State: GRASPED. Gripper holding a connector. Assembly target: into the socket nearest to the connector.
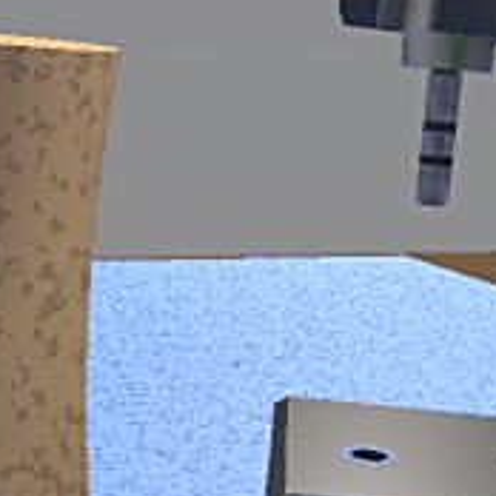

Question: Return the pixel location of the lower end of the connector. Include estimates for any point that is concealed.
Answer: (431, 205)

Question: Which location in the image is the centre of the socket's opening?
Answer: (369, 455)

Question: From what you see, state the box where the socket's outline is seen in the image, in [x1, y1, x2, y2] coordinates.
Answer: [350, 449, 388, 461]

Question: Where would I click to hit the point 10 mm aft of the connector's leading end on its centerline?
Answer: (441, 108)

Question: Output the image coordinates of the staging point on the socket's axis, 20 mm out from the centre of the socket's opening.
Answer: (391, 277)

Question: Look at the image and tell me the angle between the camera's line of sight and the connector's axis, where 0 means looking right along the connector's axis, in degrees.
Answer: 86

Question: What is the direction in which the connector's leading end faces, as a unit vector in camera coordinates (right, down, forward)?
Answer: [-0.08, 0.97, 0.23]

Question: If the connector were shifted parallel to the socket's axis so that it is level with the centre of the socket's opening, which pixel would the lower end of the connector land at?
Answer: (399, 453)

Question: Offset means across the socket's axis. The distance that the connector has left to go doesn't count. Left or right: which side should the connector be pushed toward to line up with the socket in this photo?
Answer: left

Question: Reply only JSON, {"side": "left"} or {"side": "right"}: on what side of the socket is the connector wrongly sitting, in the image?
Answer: {"side": "right"}

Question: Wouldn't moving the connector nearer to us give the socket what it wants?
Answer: Yes

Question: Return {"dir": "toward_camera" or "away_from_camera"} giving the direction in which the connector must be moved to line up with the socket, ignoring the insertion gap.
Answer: {"dir": "toward_camera"}

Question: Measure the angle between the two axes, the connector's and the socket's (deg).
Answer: 4
